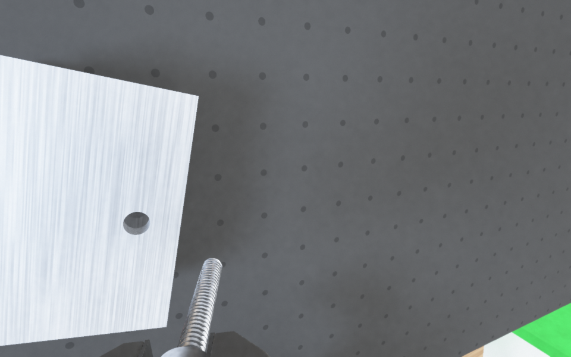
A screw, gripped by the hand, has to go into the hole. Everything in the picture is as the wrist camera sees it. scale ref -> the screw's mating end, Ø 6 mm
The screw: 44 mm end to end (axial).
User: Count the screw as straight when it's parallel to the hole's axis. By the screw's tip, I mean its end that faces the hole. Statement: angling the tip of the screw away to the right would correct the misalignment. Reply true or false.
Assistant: false
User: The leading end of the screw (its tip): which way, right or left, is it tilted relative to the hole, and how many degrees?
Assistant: Right, 20°
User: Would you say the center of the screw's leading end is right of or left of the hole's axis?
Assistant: Right
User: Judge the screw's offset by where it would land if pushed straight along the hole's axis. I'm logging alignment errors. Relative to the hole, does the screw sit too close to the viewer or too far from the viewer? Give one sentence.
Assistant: It sits too far from the viewer.
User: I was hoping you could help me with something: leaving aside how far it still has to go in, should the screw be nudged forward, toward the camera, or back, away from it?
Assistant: forward
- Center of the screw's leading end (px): (212, 265)
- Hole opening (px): (136, 223)
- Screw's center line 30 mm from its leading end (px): (194, 338)
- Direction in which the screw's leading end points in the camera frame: [-0.09, -0.27, 0.96]
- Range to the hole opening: 10.9 cm
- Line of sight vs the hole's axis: 21°
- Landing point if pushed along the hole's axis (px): (204, 248)
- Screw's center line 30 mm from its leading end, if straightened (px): (241, 329)
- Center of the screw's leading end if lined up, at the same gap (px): (137, 240)
